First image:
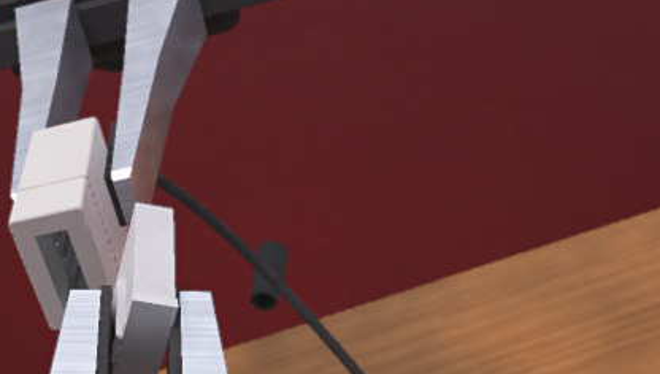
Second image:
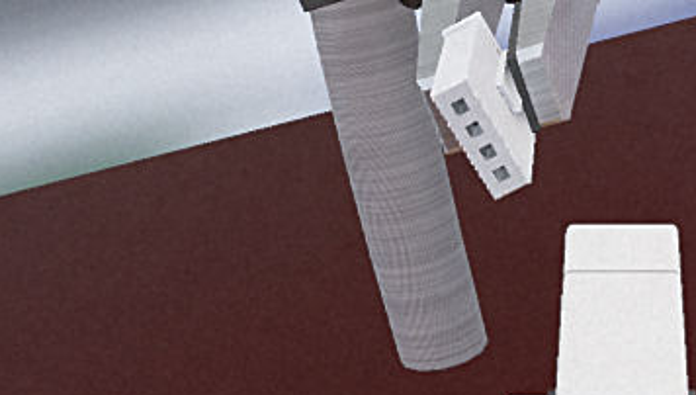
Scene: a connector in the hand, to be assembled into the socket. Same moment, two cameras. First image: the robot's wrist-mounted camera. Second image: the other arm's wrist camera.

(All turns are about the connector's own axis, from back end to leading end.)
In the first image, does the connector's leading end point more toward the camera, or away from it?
Away

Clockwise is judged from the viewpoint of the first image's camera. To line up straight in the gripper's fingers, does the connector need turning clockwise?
No
